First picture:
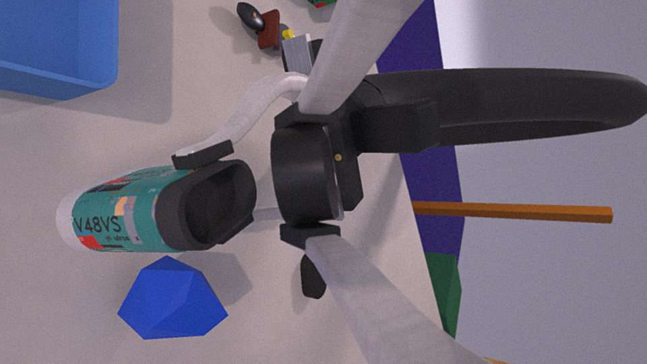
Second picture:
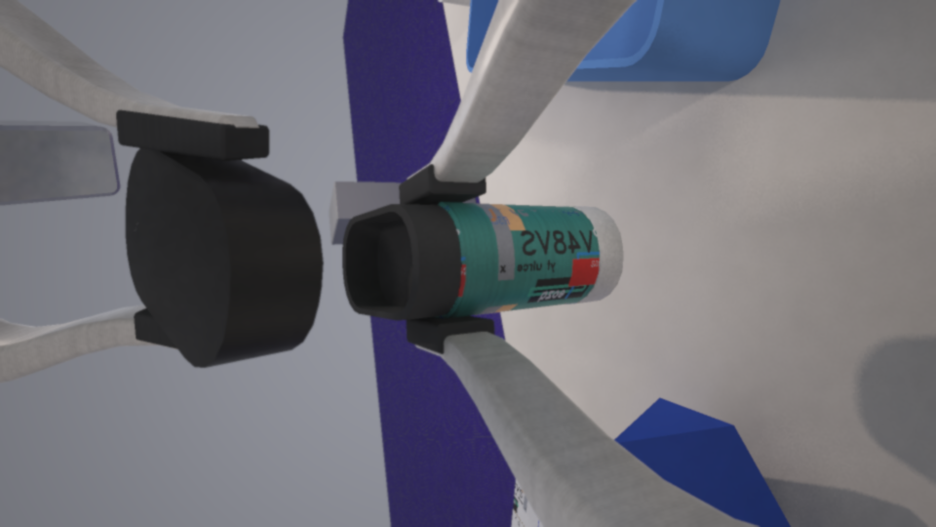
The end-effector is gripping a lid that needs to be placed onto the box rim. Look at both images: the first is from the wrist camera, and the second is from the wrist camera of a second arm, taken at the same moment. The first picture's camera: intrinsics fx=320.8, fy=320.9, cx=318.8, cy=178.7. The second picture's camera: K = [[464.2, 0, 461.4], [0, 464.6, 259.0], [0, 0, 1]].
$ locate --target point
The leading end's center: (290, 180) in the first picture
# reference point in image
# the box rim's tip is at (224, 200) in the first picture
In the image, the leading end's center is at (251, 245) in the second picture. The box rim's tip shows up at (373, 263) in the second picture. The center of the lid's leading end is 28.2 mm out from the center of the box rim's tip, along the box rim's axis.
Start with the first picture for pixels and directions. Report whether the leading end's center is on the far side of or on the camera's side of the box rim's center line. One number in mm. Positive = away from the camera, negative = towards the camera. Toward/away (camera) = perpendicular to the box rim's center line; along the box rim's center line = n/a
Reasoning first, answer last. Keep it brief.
The first picture: leading end at (290, 180), box rim at (224, 200)
The second picture: leading end at (251, 245), box rim at (373, 263)
Let g be the gap along the axis, d the offset away from the first picture's camera, and s the offset downward in the first picture
s ≈ -6.0 mm
In the first picture it looks 23.9 mm out along the axis: 0.79 g + 0.62 d + 0.02 s = 23.9
In the second picture it looks 24.5 mm out along the axis: 0.93 g - 0.35 d + 0.12 s = 24.5
Solving: g = 28.2 mm, d = 2.8 mm
So: 2.8
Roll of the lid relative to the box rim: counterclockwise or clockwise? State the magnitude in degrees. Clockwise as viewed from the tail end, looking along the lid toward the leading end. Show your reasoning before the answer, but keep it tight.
Across its leading end, its midline runs from (285, 138) to (296, 223)
Matched to the box rim, that would run from (281, 138) to (298, 219)
So it's rolled about 22° clockwise
So: 22 degrees clockwise
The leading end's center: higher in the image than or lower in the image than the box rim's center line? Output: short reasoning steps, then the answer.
Leading end at (290, 180), box rim at (224, 200)
Gap along the axis ≈ 28.2 mm
Pushed straight on, it lands at (227, 185)
Its miss has a component of 15.0 px up in the image
Scale that way ≈ 2.51 px/mm
Offset = 15.0 / 2.51 = 6.0 mm
So: higher
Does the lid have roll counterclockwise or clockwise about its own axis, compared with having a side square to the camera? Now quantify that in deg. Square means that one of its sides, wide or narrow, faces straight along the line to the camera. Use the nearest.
6 degrees clockwise
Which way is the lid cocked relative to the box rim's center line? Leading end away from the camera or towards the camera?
towards
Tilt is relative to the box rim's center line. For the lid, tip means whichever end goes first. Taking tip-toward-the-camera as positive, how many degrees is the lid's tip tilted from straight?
16 degrees
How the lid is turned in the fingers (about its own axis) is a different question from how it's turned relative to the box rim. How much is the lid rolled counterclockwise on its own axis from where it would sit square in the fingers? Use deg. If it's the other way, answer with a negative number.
-4
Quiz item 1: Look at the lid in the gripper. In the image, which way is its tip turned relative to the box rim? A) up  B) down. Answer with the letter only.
B
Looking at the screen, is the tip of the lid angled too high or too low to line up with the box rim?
Too low
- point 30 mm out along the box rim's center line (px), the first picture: (292, 196)
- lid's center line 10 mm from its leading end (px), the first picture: (316, 176)
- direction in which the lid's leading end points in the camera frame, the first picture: [-0.98, 0.15, 0.10]
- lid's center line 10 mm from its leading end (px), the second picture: (198, 247)
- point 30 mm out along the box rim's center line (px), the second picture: (239, 269)
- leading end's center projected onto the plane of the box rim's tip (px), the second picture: (380, 243)
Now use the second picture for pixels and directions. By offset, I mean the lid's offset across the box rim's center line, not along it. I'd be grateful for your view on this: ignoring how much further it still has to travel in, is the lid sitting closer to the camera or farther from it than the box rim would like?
closer
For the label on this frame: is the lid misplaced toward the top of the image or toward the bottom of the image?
Top
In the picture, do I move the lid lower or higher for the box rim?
Move it lower in the picture.
